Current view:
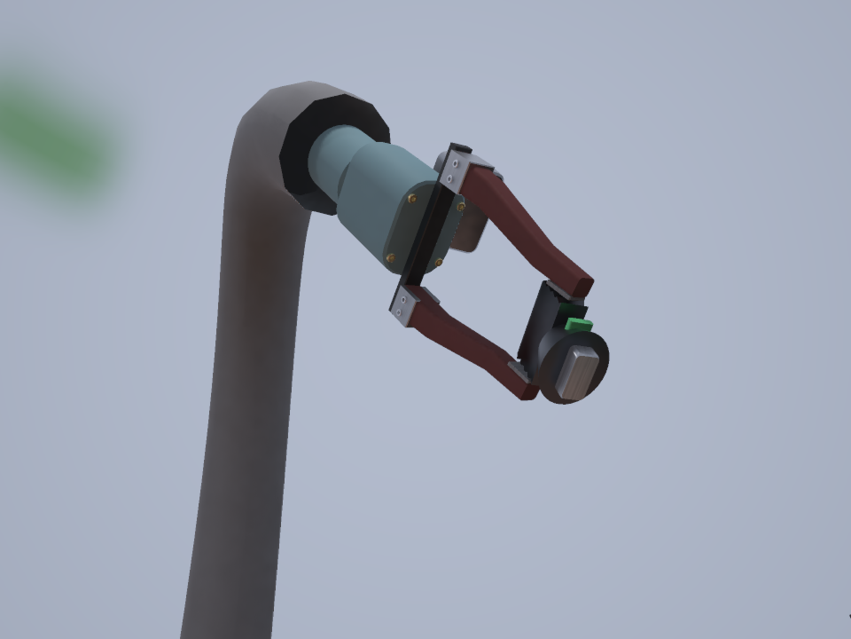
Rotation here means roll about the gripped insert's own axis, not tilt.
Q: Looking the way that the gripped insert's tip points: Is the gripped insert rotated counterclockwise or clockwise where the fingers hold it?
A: clockwise
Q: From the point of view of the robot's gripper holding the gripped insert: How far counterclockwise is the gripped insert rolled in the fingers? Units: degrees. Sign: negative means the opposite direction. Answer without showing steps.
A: -6
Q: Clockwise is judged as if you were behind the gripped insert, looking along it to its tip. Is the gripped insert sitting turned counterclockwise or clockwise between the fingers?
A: clockwise
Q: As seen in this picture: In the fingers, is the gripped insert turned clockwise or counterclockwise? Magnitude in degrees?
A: counterclockwise, 6°
